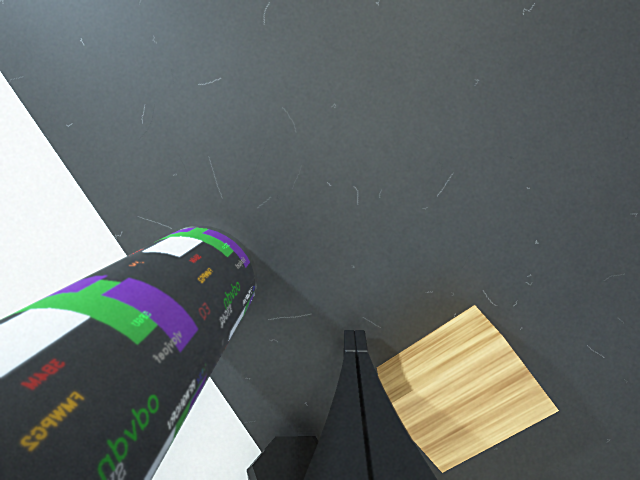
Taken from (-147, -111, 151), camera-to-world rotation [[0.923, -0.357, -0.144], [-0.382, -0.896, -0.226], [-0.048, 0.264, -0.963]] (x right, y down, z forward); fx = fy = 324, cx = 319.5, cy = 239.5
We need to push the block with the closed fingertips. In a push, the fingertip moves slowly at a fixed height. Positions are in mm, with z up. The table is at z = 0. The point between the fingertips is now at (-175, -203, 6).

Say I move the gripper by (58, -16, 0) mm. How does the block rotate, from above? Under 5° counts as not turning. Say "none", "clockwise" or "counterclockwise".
clockwise
